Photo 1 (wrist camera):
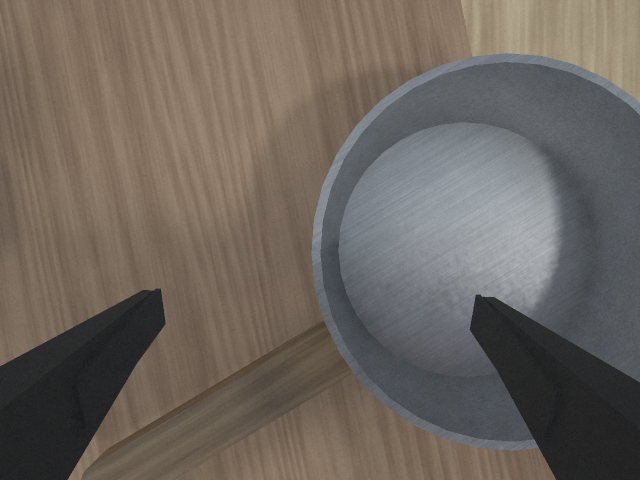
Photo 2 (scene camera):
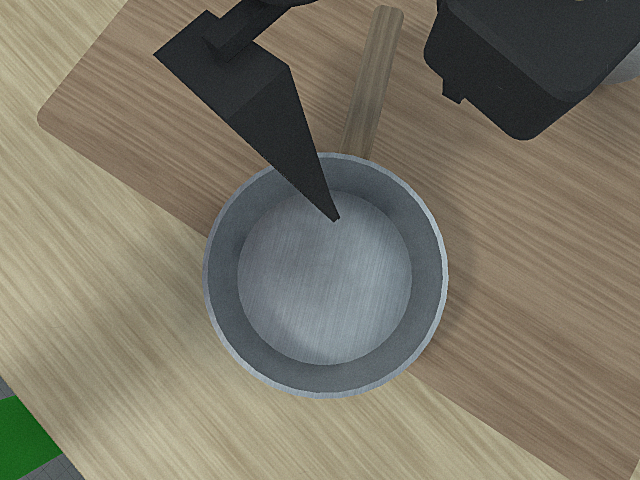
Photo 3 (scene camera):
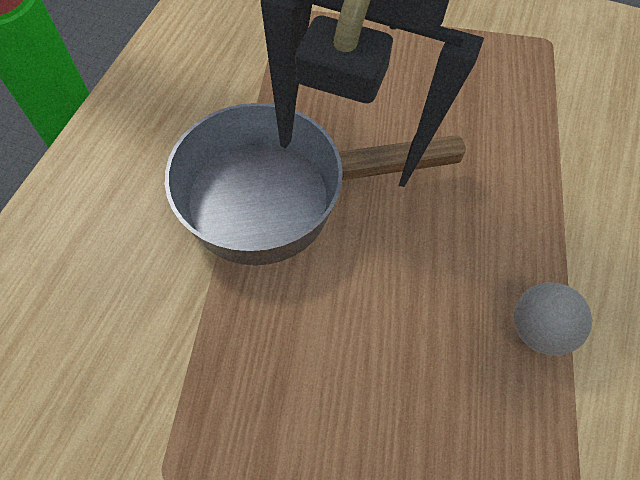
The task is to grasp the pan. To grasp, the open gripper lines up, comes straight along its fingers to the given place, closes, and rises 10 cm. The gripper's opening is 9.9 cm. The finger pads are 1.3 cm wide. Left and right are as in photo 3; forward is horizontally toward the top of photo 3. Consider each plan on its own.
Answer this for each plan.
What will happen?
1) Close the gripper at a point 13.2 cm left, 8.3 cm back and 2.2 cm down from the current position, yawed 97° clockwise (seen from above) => The fingers miss it, and close on air.
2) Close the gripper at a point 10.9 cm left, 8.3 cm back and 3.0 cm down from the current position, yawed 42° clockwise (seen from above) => A finger hits the pan on the way in.
